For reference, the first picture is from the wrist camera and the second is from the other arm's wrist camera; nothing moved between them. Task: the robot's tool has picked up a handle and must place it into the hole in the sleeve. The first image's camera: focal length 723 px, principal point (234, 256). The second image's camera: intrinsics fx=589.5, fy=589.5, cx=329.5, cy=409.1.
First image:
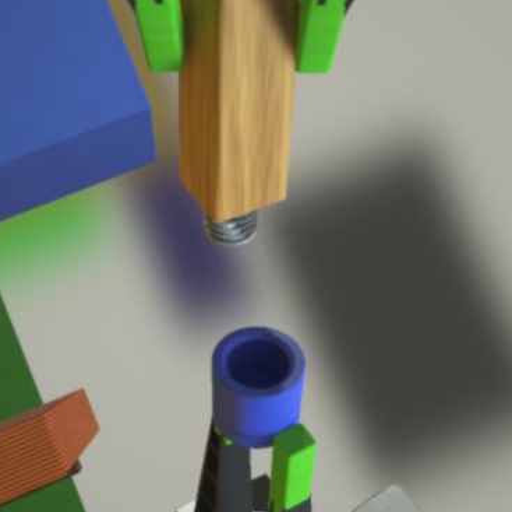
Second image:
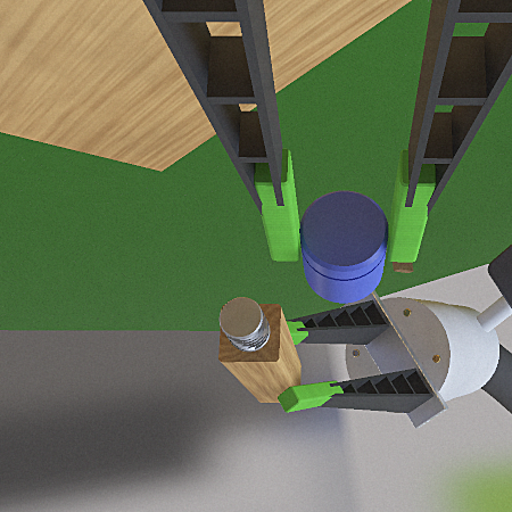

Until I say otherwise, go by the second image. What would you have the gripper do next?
Swing the handle's back end 3° left, pivoting on its tip. Shift the handle 37 mm right and 4 mm farther from the camera. Then guide it straight in.
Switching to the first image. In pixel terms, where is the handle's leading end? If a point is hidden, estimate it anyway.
(230, 229)
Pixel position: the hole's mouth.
(258, 359)
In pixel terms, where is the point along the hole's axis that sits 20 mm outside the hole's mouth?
(260, 308)
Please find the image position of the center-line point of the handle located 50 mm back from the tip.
(235, 79)
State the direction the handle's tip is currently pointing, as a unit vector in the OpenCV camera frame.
[-0.03, 0.71, 0.70]
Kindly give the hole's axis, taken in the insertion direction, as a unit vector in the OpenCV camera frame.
[-0.01, 0.75, 0.66]
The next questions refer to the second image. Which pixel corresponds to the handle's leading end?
(240, 317)
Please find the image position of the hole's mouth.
(343, 266)
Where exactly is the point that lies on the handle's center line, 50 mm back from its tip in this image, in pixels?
(266, 359)
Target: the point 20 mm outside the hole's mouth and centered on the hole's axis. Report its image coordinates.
(343, 292)
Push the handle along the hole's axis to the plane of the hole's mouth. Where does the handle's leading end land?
(232, 298)
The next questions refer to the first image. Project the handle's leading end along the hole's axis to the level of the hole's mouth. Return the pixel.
(230, 268)
